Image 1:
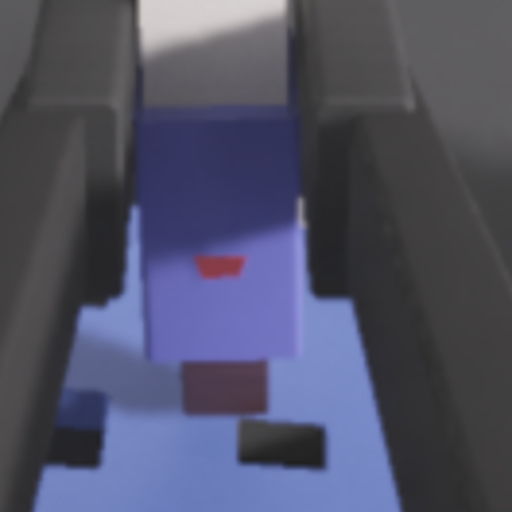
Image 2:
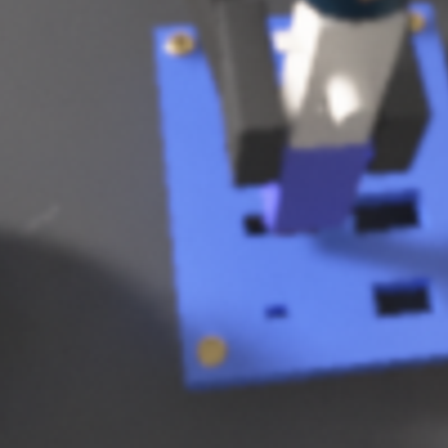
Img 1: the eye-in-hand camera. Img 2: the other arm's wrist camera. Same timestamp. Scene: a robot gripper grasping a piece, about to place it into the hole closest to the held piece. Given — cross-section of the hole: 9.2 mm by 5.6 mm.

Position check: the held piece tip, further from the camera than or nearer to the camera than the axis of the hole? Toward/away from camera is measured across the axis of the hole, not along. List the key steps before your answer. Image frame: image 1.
Image 1: tip at (226, 396), hole at (282, 444)
Image 2: tip at (295, 225), hole at (264, 224)
Let g be the gap along the axis, d the offset away from image 1's camera, and s the offset to the right in image 1
s ≈ -6.1 mm
In image 1 it looks 3.4 mm out along the axis: 0.69 g + 0.73 d + 0.02 s = 3.4
In image 2 it looks -0.2 mm out along the axis: 0.45 g - 0.89 d - 0.05 s = -0.2
Solving: g = 2.9 mm, d = 2.1 mm
Answer: further

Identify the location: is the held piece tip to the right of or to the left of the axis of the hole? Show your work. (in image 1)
Tip at (226, 396), hole at (282, 444)
Gap along the axis ≈ 3.0 mm
Pushed straight in, it lands at (224, 419)
Its miss has a component of 59.9 px to the left
Scale that way ≈ 9.8 px/mm
Offset = 59.9 / 9.8 = 6.1 mm
Answer: left

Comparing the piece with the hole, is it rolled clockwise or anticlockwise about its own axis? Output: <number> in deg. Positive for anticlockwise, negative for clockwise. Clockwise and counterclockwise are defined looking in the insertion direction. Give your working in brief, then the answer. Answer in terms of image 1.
Across its tip, its midline runs from (185, 396) to (267, 395)
Matched to the hole, that would run from (185, 395) to (267, 396)
So it's rolled about 2° anticlockwise
Answer: 2

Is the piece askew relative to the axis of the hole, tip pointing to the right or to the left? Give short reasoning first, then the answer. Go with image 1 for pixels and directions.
Tip at (226, 396)
30 mm back along its center line: (218, 148)
If it were straight, that would be at (247, 147)
The difference has a component of 29.1 px to the left
At about 10.28 px/mm, that's 29.1 / 10.28 = 2.8 mm
Its tail end leans asin(2.8 / 30) = 5° that way, so its tip points to the right
Answer: right

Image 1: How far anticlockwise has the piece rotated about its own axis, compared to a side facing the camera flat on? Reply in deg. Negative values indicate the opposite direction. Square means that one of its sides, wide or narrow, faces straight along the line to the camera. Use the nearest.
-1
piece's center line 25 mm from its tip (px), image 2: (311, 161)
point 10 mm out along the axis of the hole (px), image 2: (265, 201)
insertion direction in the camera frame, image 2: [-0.01, 0.47, 0.88]
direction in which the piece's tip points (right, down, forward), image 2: [-0.10, 0.48, 0.87]
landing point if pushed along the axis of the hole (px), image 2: (294, 231)

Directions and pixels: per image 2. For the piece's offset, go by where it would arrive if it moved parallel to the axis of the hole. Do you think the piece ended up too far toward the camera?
Yes
